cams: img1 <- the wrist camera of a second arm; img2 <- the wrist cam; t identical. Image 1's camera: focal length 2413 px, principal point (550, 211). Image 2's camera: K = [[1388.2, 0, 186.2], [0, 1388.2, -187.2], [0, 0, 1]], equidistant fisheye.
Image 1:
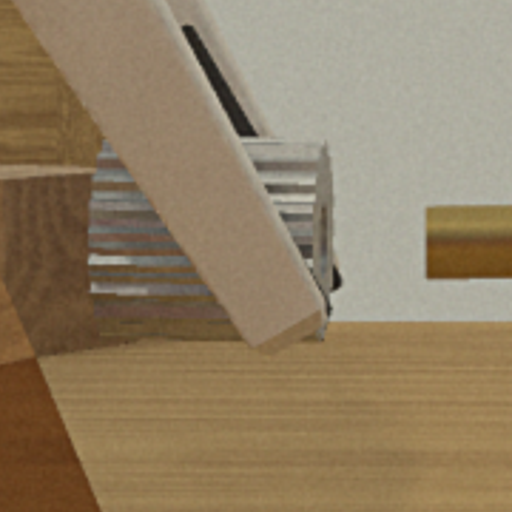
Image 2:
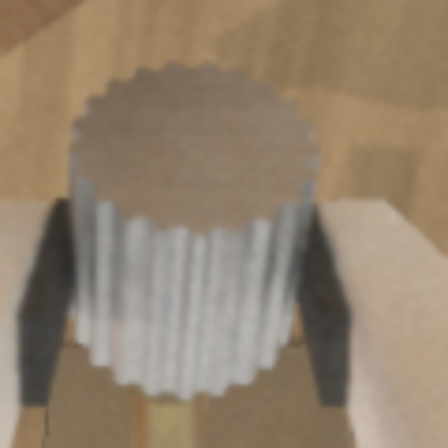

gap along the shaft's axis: 10 mm
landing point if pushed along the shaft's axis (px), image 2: (181, 376)
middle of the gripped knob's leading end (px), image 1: (323, 241)
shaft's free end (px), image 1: (425, 242)
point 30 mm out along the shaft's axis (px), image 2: (165, 158)
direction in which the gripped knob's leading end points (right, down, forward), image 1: [1.00, 0.02, -0.01]
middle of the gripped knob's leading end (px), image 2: (181, 309)
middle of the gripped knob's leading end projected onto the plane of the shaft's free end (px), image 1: (425, 239)

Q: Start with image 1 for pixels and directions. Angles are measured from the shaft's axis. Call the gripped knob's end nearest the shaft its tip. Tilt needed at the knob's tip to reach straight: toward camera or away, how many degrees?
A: Away, 3°

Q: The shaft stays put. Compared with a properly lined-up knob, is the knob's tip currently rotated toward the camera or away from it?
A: The tip is rotated 3° toward the camera.
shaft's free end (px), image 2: (168, 375)
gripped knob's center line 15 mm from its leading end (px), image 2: (190, 200)

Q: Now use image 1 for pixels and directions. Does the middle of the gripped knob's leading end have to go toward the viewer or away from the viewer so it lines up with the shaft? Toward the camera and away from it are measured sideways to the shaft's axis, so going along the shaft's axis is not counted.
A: toward

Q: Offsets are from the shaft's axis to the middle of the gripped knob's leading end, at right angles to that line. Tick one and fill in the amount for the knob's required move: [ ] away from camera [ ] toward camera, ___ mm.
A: Toward camera, 1 mm
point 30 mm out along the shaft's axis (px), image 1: (128, 246)
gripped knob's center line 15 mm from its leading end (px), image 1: (176, 238)
